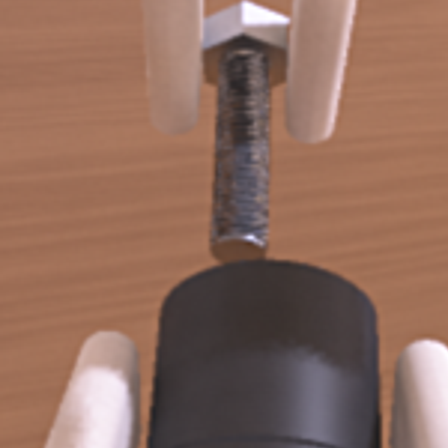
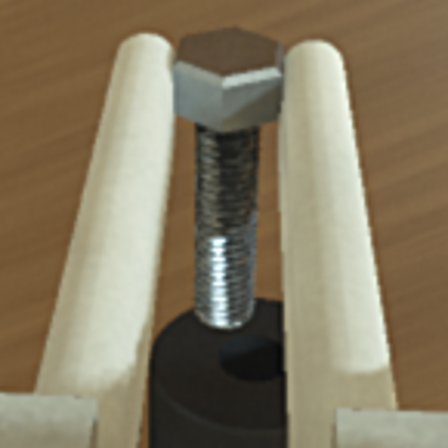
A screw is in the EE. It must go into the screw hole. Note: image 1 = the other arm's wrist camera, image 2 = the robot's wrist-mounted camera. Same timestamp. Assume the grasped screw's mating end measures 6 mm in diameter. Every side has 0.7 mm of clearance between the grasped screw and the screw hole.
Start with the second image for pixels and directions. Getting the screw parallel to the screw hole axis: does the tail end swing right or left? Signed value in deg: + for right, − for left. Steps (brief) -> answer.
Tip at (223, 308)
20 mm back along its center line: (227, 136)
If it were straight, that would be at (231, 125)
The difference has a component of 2.9 px left
At about 11.04 px/mm, that's 2.9 / 11.04 = 0.3 mm
Its tail end leans asin(0.3 / 20) = 1° that way, so its tip points right
Answer: 1

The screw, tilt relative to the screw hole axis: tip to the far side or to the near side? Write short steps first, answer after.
Tip at (223, 308)
20 mm back along its center line: (227, 136)
If it were straight, that would be at (231, 125)
The difference has a component of 10.2 px to the near side
At about 5.03 px/mm, that's 10.2 / 5.03 = 2.0 mm
Its tail end leans asin(2.0 / 20) = 6° that way, so its tip points to the far side
Answer: far side

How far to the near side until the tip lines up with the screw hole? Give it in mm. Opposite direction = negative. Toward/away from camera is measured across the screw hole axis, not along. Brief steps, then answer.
The second image: tip at (223, 308), screw hole at (253, 357)
The first image: tip at (238, 253), screw hole at (268, 320)
Let g be the gap along the axis, d the offset away from the second image's camera, and s the offset to the right in the second image
s ≈ -3.2 mm
In the second image it looks 4.4 mm out along the axis: 0.78 g + 0.62 d + 0.01 s = 4.4
In the first image it looks 6.6 mm out along the axis: 0.84 g - 0.54 d - 0.01 s = 6.6
Solving: g = 6.9 mm, d = -1.5 mm
Answer: -1.5
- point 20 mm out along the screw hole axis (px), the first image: (273, 163)
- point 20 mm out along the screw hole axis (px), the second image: (263, 184)
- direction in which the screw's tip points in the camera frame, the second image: [-0.02, 0.90, 0.43]
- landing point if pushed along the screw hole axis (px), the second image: (221, 365)
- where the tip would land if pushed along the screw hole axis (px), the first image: (235, 310)

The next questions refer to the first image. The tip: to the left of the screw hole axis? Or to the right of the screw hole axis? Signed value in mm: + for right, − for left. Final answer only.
-3.2

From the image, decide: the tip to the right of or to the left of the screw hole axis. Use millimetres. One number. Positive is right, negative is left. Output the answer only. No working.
-3.2
